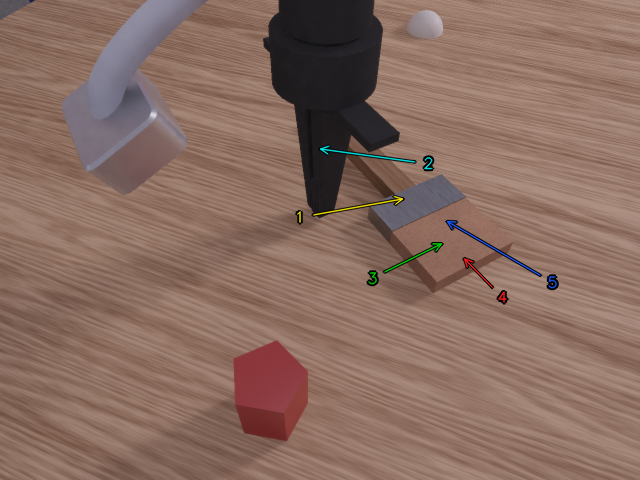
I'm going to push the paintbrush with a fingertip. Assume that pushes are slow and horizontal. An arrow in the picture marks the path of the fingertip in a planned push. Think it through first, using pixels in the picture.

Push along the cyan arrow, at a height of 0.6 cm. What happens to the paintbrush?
Center of mass: (408, 199)
Path: (414, 161) to (320, 149)
Looking along the push, its line passes 4.1 cm right of the center of mass.
Pushing on the right turns it counterclockwise.
Answer: It slides, and turns counterclockwise by about 20° (seen from above).
